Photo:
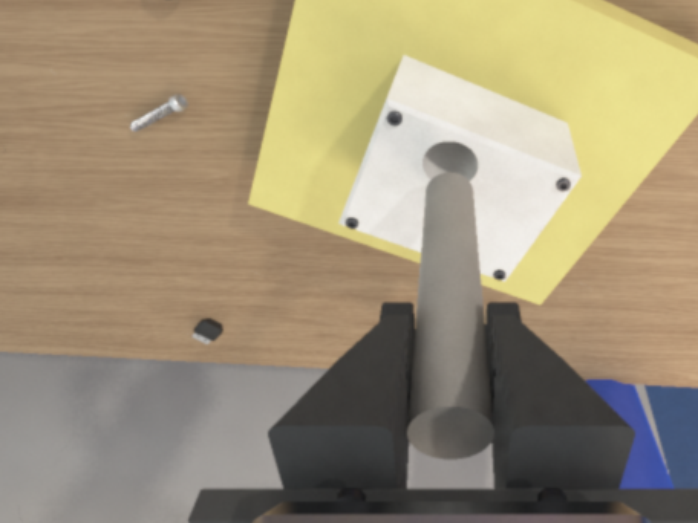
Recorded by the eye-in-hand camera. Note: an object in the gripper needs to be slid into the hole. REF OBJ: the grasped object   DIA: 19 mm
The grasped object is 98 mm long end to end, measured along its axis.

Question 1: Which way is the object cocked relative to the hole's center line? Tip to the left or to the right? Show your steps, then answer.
Tip at [449, 193]
50 mm back along its center line: [449, 281]
If it were straight, that would be at [438, 292]
The difference has a component of 10.3 px to the right
At about 3.26 px/mm, that's 10.3 / 3.26 = 3.2 mm
Its rear end leans asin(3.2 / 50) = 4° that way, so its tip points to the left
Answer: left

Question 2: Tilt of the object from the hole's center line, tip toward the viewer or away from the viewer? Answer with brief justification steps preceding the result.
If it were straight, the object would be seen about 38° from end-on
It's seen about 32° from end-on
Its rear end leans 38 - 32 = 6° toward the viewer, so its tip points away from the viewer
Answer: away

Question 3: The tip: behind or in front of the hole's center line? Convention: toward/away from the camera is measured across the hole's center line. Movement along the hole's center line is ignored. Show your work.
Tip at [449, 193], hole at [450, 164]
Gap along the axis ≈ 10.3 mm
Pushed straight in, it lands at [451, 177]
Its miss has a component of 12.6 px away from the viewer
Scale that way ≈ 1.99 px/mm
Offset = 12.6 / 1.99 = 6.3 mm
Answer: behind
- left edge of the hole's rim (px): [422, 161]
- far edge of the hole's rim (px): [447, 187]
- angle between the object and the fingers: 0°
